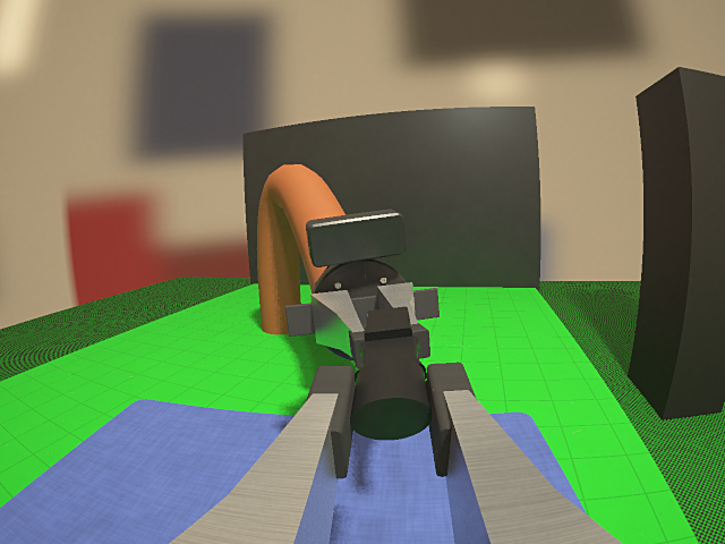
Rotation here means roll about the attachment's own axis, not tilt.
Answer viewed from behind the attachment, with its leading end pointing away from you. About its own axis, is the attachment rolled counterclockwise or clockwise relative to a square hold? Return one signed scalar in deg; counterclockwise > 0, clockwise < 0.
+5
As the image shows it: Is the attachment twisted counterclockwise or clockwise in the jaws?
Counterclockwise
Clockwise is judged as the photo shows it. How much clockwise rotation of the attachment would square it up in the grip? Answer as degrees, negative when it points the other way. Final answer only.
+5
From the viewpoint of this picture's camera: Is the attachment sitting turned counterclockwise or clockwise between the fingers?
Counterclockwise
